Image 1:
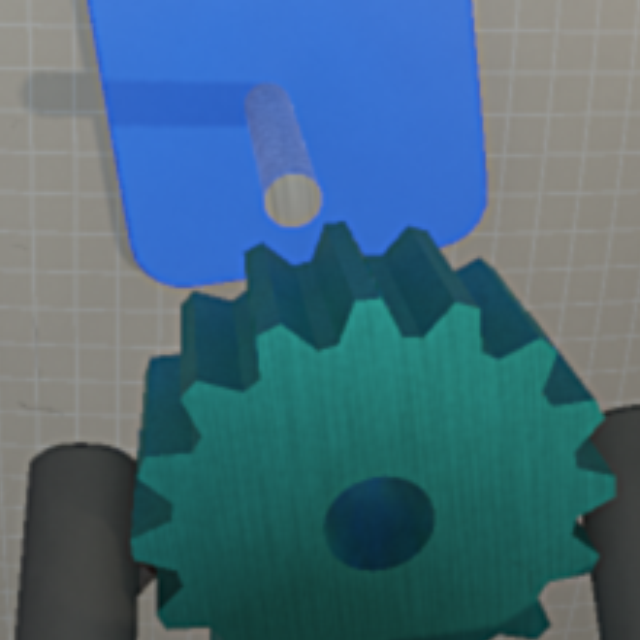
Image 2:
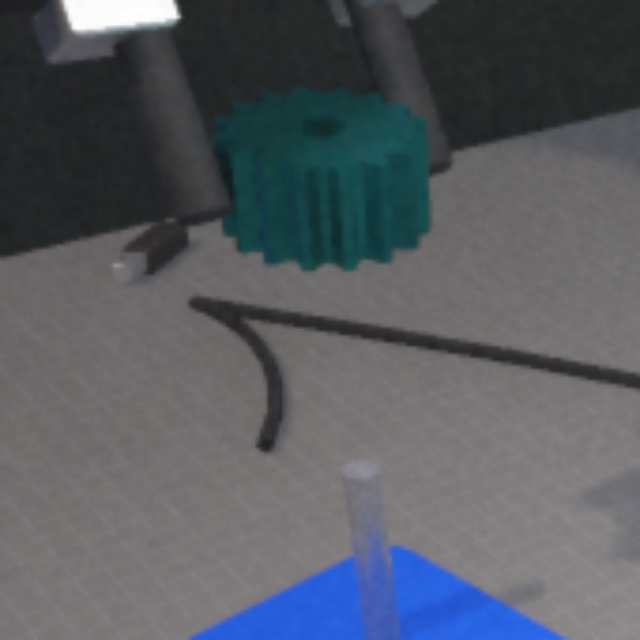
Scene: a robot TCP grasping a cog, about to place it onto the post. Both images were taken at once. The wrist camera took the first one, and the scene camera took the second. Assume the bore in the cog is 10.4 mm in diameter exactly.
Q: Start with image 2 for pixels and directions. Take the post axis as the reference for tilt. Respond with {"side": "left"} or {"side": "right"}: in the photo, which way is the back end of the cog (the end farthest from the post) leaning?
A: {"side": "right"}
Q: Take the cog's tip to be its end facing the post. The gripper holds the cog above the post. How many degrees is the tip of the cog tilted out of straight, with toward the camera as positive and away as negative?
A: -5°
